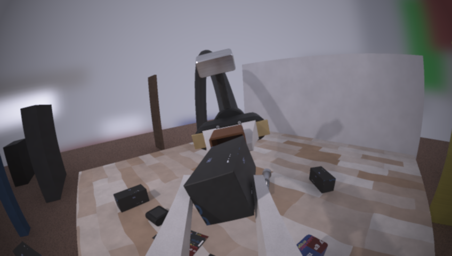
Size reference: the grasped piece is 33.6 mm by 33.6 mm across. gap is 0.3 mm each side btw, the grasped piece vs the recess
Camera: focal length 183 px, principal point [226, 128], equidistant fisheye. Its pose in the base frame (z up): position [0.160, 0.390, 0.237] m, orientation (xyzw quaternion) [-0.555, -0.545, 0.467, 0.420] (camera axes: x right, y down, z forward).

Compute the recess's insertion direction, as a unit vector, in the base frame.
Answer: [-1.00, 0.00, -0.02]

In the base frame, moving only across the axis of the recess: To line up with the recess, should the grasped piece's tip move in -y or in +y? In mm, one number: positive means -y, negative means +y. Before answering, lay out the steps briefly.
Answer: Move right ≈ -3.8 mm, along [0.00, 1.00, -0.06]
Move away from the camera ≈ 1.9 mm, along [0.02, -0.06, -1.00]
y: -3.8 × 1.0 + 1.9 × -0.06 = -3.9 mm
=> 3.9

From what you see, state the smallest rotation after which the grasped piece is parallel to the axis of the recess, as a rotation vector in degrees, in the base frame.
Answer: [0, -1, 7]

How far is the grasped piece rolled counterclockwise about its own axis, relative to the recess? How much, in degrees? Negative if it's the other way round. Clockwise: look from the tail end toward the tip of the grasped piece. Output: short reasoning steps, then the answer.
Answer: Across its tip, its midline runs from [218, 161] to [249, 151]
Matched to the recess, that would run from [217, 159] to [250, 154]
So it's rolled about 11° counterclockwise
=> 11

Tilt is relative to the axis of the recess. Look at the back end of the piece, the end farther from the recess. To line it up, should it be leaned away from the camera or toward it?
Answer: Toward it

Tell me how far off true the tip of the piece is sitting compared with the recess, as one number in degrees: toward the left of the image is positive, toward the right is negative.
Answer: -7°

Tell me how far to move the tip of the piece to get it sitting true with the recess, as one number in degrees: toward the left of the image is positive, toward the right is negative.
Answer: 7°

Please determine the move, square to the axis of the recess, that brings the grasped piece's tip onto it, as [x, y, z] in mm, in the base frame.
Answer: [0.0, -3.9, -1.7]

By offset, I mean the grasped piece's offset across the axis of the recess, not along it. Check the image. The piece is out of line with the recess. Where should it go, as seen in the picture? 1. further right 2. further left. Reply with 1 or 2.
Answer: 2

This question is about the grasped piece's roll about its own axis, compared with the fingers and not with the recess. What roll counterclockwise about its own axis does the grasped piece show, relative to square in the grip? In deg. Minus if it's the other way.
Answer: 24

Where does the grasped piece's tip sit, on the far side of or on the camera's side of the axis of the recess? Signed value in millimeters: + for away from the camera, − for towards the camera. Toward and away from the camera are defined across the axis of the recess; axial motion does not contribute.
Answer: -1.9

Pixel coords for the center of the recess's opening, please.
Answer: [230, 152]

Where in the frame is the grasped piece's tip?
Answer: [233, 156]

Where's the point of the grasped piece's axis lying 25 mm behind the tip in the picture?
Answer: [230, 167]

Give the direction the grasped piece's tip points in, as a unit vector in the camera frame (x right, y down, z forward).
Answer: [0.16, -0.22, 0.96]

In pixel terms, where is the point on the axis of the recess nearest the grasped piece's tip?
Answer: [229, 158]

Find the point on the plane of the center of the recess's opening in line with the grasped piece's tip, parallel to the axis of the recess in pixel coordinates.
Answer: [233, 150]

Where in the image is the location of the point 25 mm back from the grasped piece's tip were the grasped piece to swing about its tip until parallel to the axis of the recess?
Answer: [233, 166]
